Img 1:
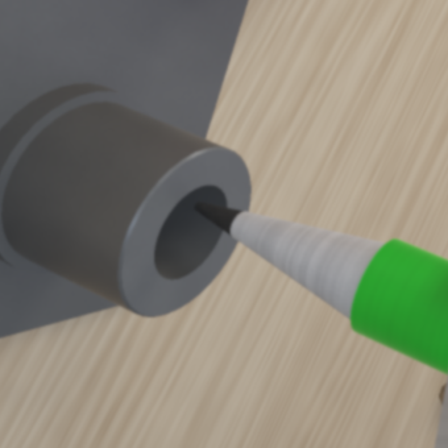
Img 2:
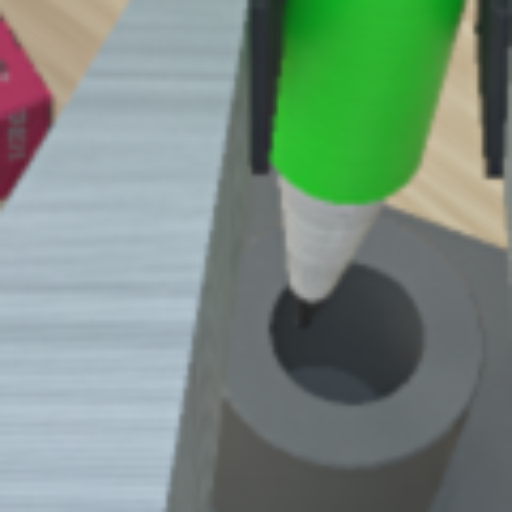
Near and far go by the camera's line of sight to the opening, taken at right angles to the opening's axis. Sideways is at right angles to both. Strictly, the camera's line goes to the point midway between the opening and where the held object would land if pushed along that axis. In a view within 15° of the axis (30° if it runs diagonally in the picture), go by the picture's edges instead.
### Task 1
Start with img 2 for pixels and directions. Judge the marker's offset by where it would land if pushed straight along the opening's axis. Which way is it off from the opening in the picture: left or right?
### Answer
Left
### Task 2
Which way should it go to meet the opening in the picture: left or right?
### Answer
Right
